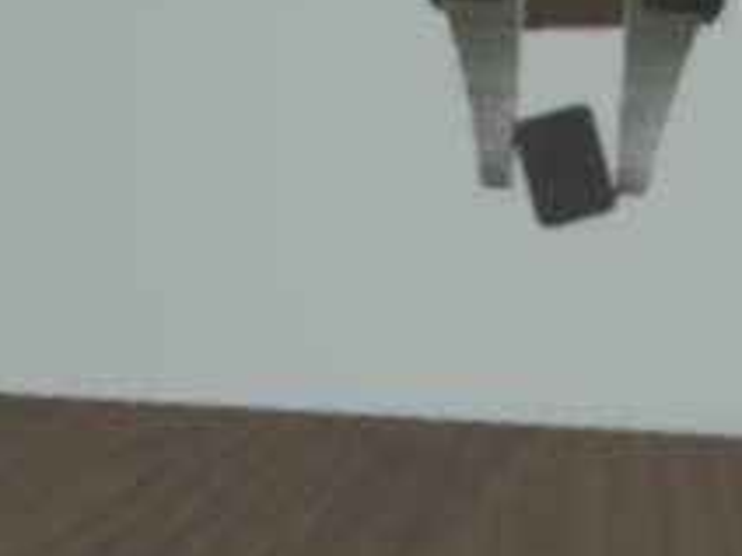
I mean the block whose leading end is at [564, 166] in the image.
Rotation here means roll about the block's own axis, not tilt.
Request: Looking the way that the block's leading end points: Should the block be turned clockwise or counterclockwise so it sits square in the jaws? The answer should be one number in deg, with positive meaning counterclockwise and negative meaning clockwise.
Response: 19
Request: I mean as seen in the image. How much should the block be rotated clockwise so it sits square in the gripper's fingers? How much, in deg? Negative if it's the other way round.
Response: 19
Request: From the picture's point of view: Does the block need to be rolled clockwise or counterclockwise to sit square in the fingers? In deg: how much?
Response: clockwise, 19°
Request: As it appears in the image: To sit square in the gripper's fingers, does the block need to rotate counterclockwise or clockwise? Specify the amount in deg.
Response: clockwise, 19°
